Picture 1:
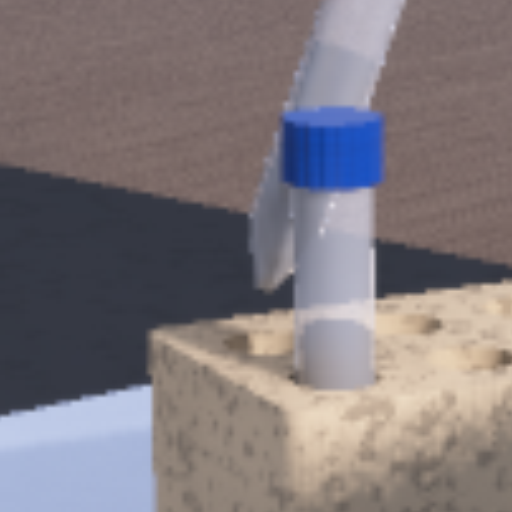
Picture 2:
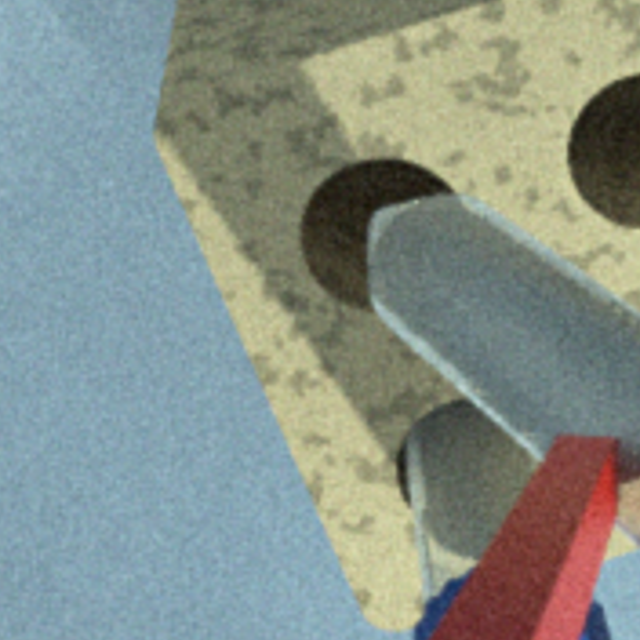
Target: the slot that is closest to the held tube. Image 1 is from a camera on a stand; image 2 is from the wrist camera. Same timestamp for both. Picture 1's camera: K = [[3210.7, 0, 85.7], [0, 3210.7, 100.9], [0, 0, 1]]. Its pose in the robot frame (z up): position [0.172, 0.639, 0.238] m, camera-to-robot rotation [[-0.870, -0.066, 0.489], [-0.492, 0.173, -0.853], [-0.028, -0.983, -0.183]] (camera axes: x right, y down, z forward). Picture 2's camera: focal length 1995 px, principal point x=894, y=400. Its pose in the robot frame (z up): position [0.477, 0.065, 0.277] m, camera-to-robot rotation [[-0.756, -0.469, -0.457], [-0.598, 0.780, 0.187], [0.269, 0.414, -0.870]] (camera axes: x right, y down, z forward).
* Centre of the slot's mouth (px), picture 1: x=268, y=342
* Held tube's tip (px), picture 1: x=263, y=289
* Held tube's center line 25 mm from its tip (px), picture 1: x=306, y=164
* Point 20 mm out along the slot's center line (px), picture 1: x=266, y=237
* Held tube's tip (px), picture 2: x=387, y=225
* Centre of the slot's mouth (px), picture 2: x=386, y=237
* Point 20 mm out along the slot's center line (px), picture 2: x=396, y=312
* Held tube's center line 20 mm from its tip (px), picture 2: x=477, y=296
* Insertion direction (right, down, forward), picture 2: [-0.27, -0.41, 0.87]
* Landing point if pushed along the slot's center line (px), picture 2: x=383, y=194
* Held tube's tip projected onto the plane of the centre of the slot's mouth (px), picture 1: x=264, y=336

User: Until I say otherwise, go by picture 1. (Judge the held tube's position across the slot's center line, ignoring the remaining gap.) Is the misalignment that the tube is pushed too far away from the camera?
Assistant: Yes

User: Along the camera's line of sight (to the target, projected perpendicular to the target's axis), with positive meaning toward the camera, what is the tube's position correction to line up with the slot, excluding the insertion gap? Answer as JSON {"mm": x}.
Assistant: {"mm": 4.5}

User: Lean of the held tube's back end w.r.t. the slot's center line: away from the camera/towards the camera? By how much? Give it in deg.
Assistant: 3° away

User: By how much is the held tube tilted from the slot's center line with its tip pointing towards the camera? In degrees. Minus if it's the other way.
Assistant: 3

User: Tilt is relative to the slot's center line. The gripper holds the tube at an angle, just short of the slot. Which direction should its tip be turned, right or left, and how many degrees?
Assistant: Right, 20 degrees

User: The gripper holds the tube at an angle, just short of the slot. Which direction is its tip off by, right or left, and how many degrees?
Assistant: Left, 20 degrees
